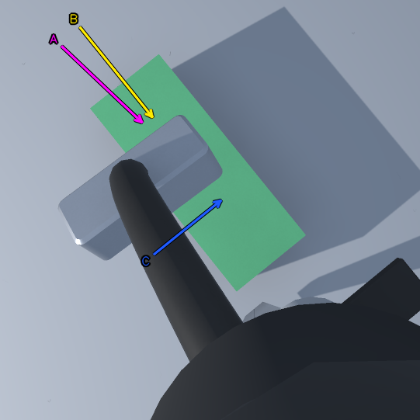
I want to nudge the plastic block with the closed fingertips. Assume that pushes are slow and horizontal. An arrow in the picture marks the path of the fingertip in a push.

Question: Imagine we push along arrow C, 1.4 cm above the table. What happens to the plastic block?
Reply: It slides, and turns counterclockwise by about 25° (seen from above).

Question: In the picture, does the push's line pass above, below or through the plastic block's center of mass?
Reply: Below it

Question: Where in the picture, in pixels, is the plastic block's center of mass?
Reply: [198, 174]
